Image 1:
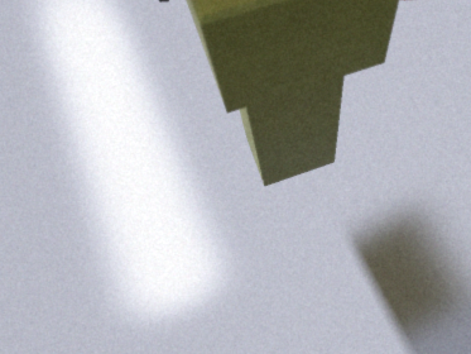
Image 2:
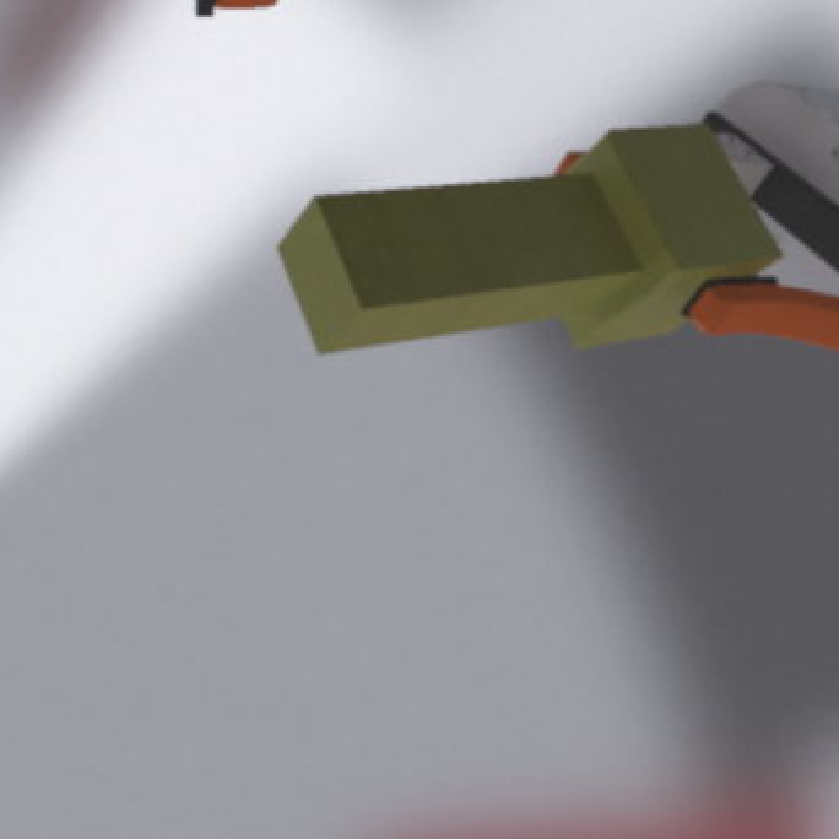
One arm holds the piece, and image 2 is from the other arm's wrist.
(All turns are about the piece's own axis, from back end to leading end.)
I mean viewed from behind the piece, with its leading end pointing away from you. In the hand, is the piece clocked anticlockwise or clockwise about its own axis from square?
Anticlockwise

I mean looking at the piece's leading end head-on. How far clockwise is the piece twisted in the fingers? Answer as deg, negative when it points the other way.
20

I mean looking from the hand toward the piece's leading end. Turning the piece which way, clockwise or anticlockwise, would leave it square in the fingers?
Clockwise

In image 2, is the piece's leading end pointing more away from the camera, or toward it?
Toward

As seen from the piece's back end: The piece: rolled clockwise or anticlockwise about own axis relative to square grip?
Anticlockwise
